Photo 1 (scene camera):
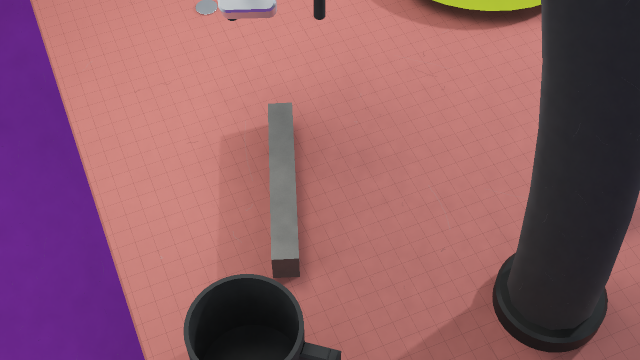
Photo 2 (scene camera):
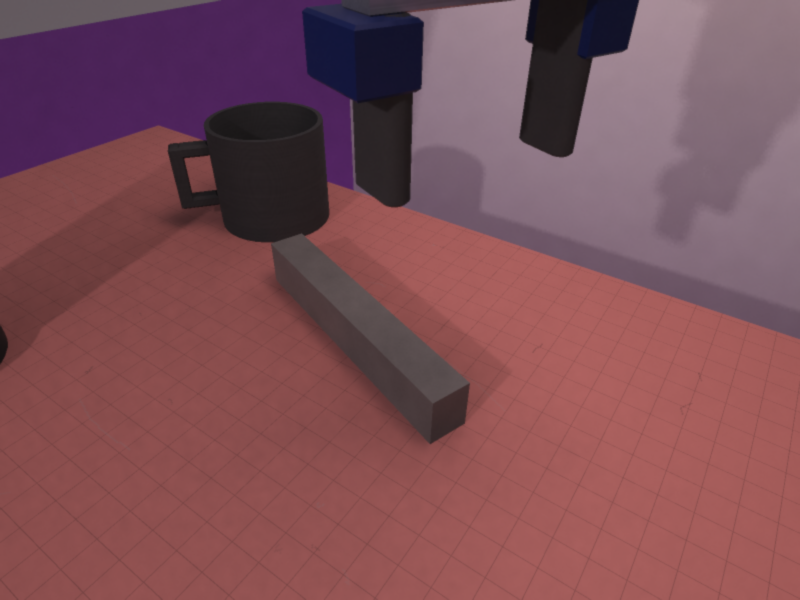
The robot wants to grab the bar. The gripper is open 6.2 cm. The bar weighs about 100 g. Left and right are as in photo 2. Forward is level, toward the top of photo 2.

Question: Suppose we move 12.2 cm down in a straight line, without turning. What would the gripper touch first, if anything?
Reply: Nothing
